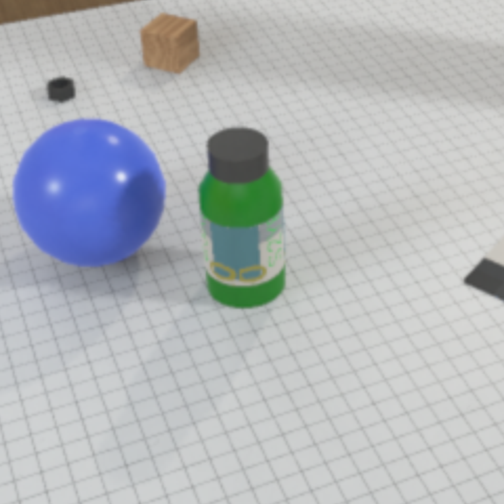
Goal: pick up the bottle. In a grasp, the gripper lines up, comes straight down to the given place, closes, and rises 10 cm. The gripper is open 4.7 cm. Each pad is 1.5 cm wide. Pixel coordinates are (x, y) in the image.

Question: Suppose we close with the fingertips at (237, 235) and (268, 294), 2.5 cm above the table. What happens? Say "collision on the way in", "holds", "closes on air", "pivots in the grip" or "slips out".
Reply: collision on the way in
